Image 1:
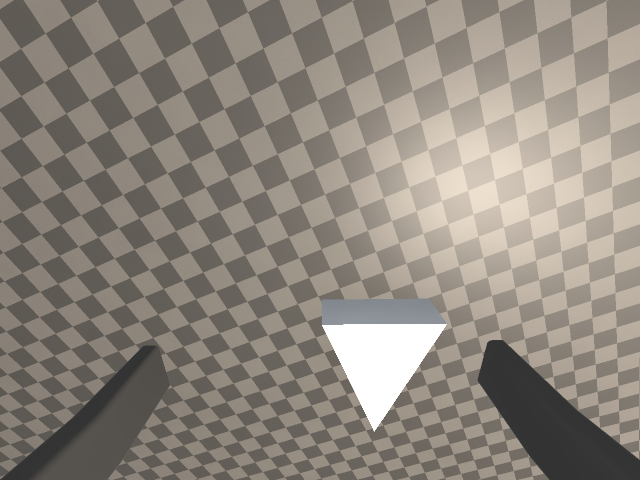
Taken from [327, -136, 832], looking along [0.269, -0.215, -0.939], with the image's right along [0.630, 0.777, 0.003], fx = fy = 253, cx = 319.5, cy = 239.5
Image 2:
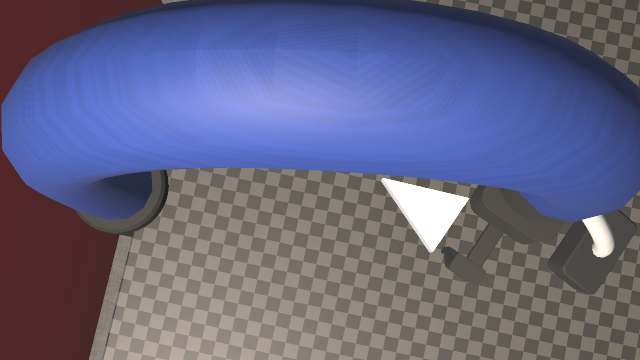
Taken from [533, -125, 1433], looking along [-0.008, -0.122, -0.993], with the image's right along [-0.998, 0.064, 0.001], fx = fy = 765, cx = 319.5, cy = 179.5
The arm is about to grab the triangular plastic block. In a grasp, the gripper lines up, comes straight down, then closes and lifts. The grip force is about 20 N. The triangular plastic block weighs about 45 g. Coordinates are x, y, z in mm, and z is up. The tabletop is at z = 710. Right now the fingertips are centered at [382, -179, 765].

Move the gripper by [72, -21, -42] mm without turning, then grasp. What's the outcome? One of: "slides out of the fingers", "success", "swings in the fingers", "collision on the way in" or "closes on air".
success
